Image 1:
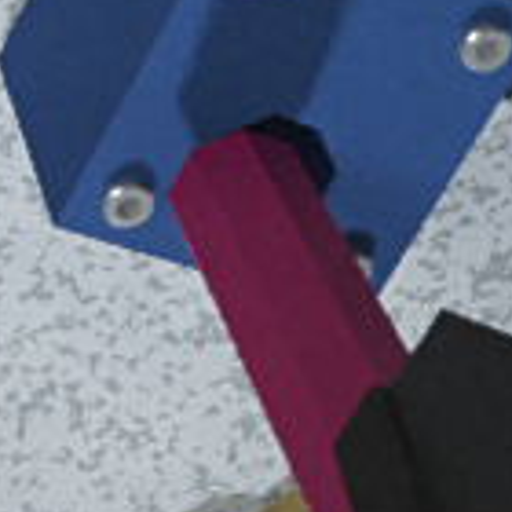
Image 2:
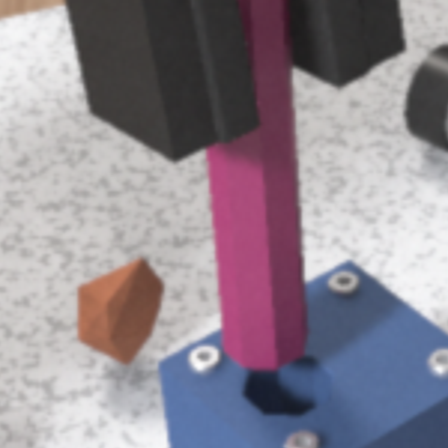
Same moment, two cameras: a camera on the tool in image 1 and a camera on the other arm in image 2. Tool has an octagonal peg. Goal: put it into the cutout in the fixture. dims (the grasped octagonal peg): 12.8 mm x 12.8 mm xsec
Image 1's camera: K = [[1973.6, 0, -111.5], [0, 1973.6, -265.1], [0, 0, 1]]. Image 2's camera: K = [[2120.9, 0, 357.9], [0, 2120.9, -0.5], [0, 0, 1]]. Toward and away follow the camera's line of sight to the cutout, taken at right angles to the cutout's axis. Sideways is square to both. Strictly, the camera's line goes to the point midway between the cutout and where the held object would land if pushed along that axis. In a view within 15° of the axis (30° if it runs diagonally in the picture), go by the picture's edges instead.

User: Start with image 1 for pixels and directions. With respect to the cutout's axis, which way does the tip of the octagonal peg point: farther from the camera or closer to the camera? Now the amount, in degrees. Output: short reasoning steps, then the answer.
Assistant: If it were straight, the octagonal peg would be seen about 40° from end-on
It's seen about 39° from end-on
Its tail end leans 40 - 39 = 1° closer to the camera, so its tip points farther from the camera
Answer: 1 degree farther
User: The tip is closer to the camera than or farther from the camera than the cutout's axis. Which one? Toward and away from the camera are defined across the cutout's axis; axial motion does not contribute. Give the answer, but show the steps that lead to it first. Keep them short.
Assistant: Image 1: tip at [233, 184], cutout at [268, 177]
Image 2: tip at [266, 345], cutout at [288, 384]
Let g be the gap along the axis, d the offset away from image 1's camera, and s the offset to the right in image 1
s ≈ -3.4 mm
In image 1 it looks -0.9 mm out along the axis: 0.64 g + 0.77 d + 0.01 s = -0.9
In image 2 it looks 6.3 mm out along the axis: 0.75 g - 0.66 d - 0.07 s = 6.3
Solving: g = 4.1 mm, d = -4.5 mm
Answer: closer
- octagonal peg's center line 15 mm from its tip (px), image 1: [282, 281]
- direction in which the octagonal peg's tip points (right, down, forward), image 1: [-0.14, -0.37, 0.92]
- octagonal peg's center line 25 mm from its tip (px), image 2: [257, 218]
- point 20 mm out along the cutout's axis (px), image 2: [280, 285]
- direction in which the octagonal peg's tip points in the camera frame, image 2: [0.04, 0.86, 0.51]
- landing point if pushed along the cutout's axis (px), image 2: [268, 365]
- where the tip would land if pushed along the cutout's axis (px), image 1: [221, 159]
